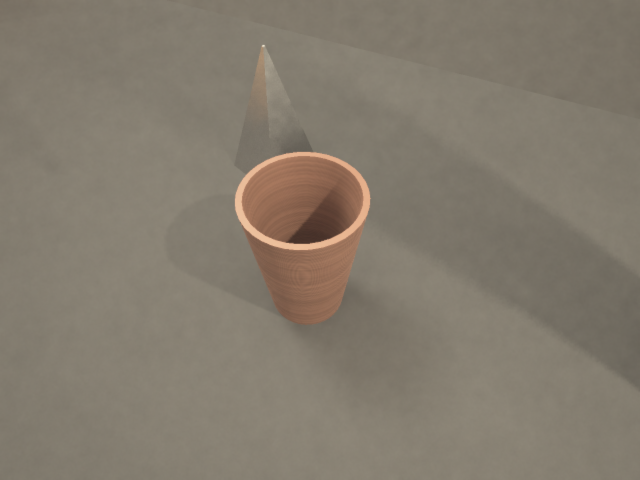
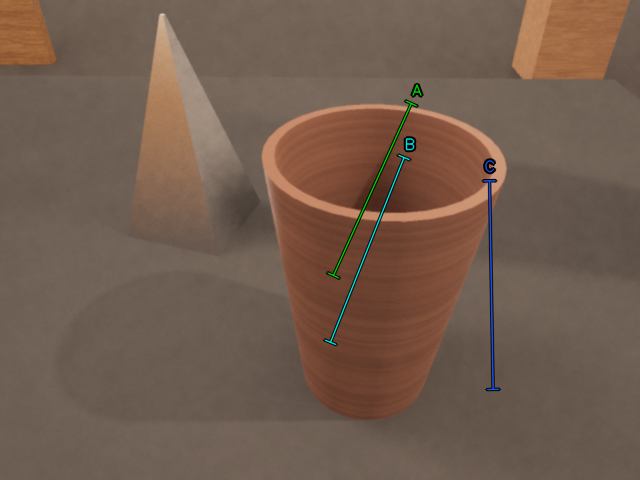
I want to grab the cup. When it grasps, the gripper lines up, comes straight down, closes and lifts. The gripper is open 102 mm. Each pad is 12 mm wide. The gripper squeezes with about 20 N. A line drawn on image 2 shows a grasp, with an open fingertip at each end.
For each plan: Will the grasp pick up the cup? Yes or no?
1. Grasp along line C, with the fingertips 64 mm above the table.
No
